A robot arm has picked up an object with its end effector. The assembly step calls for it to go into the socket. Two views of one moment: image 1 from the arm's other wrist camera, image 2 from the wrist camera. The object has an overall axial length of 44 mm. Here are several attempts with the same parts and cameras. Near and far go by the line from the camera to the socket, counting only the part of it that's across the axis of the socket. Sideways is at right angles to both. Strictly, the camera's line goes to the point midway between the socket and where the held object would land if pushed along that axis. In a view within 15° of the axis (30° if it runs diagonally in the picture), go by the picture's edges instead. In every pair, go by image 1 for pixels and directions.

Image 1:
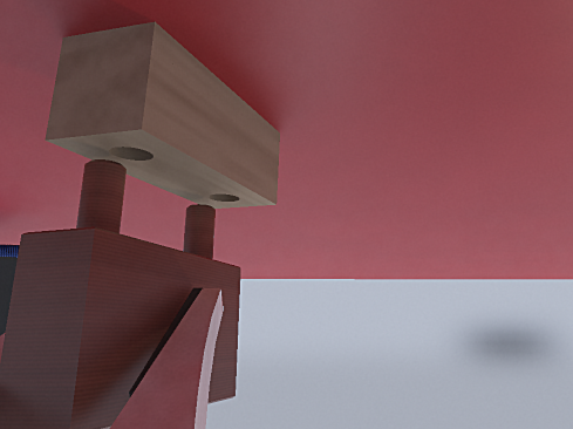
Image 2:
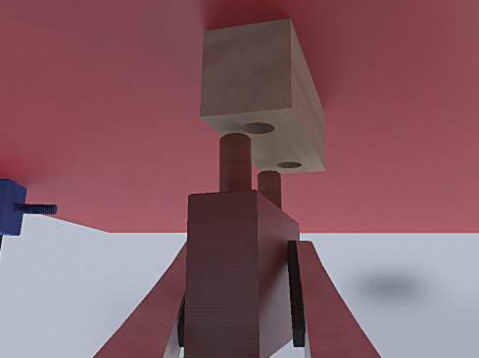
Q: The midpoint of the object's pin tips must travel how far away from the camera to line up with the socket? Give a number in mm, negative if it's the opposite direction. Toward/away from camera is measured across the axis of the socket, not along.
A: -3.1
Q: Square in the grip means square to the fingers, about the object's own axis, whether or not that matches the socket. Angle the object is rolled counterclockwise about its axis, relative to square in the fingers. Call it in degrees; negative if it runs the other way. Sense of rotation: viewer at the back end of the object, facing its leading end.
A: 12.9
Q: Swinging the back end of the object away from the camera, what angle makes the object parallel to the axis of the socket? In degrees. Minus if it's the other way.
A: 1.3
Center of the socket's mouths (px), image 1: (184, 179)
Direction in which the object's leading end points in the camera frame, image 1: [-0.02, -0.96, 0.27]

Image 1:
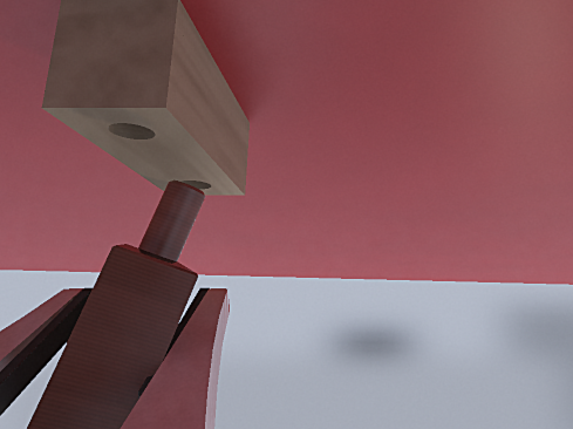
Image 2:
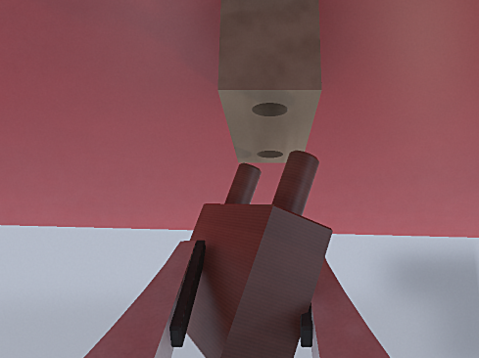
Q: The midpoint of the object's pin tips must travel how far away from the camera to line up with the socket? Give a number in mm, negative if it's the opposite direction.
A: -5.3
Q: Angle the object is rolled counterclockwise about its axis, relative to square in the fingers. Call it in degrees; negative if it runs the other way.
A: -25.3
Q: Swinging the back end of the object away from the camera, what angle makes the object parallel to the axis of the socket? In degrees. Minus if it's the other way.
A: -8.2
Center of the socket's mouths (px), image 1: (168, 162)
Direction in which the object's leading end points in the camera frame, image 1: [0.33, -0.92, 0.23]
